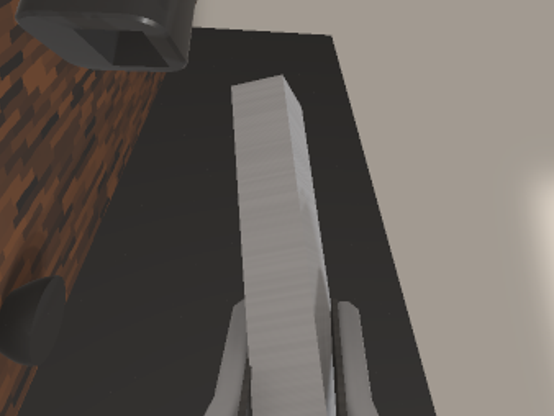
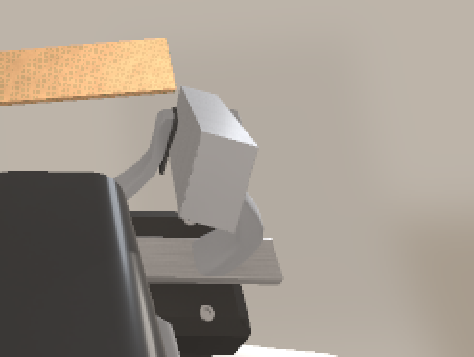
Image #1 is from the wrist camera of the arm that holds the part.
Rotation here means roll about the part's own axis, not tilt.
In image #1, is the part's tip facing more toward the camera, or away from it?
Away
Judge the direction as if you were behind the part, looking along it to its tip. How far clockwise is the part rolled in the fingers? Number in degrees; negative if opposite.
-13
